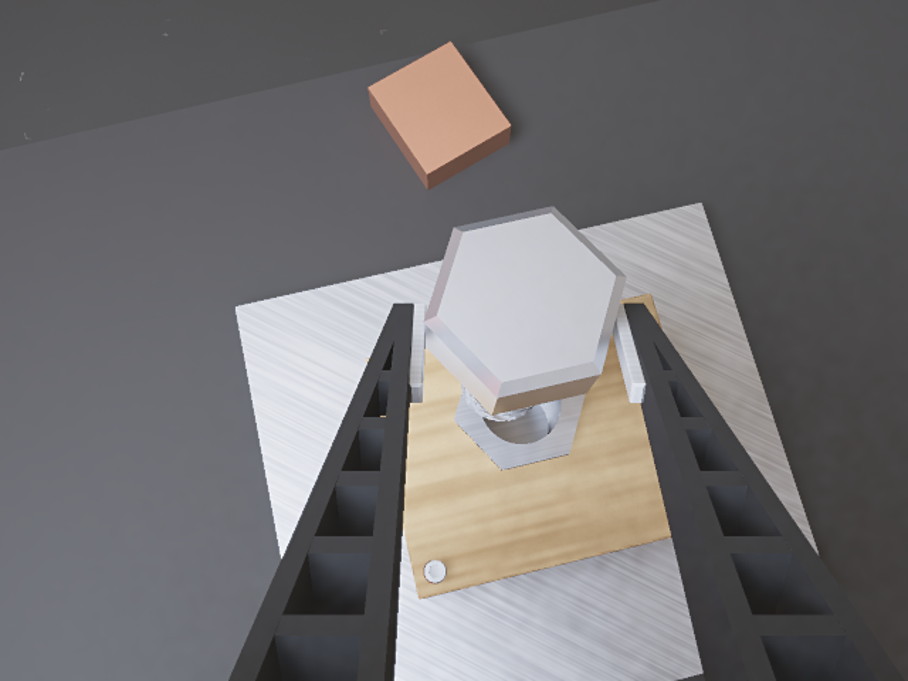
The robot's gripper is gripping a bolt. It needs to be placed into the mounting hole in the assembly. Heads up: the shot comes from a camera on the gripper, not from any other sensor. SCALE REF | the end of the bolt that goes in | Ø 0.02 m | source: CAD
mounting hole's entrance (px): [520, 403]
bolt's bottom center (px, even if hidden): [500, 381]
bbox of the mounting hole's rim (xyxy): [480, 364, 561, 444]
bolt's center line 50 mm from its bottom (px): [518, 323]
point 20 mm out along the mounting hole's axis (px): [526, 387]
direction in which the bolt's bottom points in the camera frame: [-0.02, 0.26, 0.97]
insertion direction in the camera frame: [0.00, 0.26, 0.96]
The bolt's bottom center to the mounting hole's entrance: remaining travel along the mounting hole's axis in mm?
Can't tell exactly when looking along the axis: probably 15 to 40 mm. A look from the side would settle it.
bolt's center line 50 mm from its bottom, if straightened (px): [513, 322]
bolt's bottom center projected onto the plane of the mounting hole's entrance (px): [497, 398]
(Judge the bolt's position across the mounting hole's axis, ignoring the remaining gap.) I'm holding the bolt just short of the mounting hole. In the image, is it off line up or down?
up
